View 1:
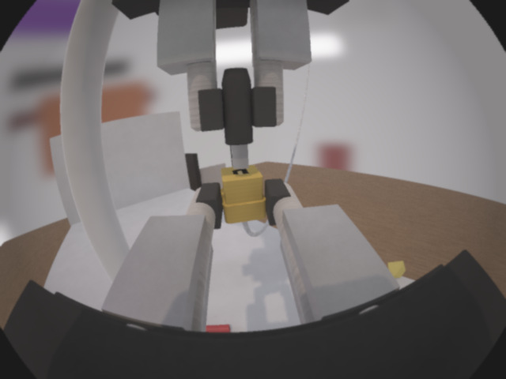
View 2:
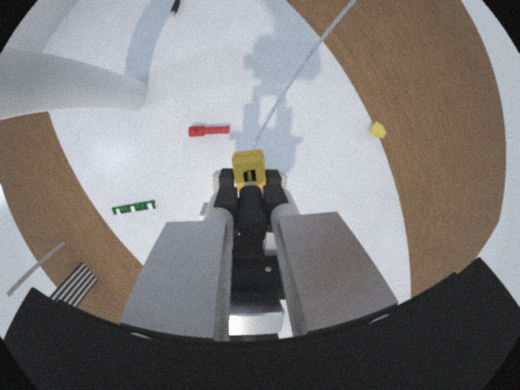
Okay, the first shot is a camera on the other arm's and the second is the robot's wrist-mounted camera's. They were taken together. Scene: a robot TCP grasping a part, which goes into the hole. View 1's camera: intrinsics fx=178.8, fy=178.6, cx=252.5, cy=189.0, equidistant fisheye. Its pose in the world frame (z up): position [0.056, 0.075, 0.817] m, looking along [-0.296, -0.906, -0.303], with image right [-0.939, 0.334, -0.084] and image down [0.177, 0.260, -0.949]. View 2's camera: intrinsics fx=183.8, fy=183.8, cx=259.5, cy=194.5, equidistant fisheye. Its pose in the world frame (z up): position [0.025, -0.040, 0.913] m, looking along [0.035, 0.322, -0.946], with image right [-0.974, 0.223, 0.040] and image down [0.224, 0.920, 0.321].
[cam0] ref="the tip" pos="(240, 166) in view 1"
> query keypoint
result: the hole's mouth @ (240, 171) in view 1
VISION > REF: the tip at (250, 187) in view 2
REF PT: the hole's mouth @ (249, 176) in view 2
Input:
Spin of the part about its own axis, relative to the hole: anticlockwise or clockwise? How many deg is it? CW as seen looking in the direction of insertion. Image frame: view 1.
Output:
4° clockwise

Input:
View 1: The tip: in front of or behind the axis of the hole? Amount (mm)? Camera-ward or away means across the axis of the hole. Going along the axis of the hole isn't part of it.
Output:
5 mm in front
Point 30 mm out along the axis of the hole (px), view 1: (236, 113)
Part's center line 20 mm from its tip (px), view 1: (238, 125)
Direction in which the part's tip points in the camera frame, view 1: [0.03, 0.90, 0.43]
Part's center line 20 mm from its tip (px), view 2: (250, 202)
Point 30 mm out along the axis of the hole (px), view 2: (251, 198)
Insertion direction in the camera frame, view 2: [-0.07, -0.45, 0.89]
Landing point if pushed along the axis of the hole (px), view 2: (249, 184)
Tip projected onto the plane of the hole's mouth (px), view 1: (240, 175)

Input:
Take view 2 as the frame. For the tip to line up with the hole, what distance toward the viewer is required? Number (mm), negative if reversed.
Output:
5

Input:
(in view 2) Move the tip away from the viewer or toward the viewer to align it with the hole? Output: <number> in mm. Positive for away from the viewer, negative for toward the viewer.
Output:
-5
